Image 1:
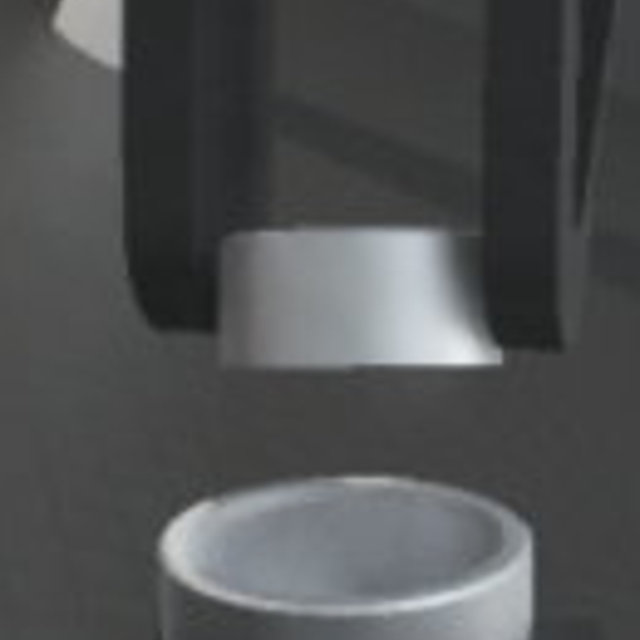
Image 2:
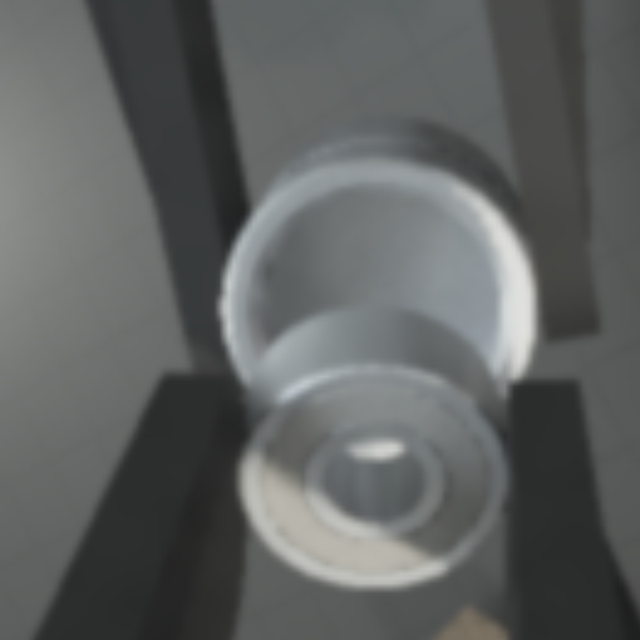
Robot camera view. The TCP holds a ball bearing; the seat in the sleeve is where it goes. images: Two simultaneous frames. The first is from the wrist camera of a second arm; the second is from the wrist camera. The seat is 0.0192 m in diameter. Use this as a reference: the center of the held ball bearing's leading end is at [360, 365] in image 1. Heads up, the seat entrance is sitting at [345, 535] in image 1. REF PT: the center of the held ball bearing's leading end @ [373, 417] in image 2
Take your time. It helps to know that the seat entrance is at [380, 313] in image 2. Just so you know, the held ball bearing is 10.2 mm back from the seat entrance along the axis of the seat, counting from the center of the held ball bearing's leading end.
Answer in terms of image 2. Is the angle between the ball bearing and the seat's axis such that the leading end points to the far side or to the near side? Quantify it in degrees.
Near side, 14°
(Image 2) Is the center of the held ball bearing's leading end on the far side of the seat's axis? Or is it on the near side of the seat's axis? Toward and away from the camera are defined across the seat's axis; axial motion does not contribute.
Far side
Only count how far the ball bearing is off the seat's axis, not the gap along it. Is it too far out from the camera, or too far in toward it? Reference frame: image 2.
Too far out from the camera, 5.1 mm.
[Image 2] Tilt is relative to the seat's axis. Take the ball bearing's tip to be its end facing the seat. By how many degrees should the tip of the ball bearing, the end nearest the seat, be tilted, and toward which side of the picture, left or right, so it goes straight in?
6° to the right
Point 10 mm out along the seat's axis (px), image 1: [342, 390]
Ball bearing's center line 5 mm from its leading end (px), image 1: [359, 290]
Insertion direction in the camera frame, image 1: [0.00, 0.98, 0.18]
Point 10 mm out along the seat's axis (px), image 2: [372, 347]
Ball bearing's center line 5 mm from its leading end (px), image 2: [374, 455]
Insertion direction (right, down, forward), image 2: [-0.01, -0.06, 1.00]
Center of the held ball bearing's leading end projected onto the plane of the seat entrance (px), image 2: [381, 377]
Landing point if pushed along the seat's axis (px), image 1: [362, 509]
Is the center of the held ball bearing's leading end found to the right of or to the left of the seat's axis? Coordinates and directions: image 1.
Right
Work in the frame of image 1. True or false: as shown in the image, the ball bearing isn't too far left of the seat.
True
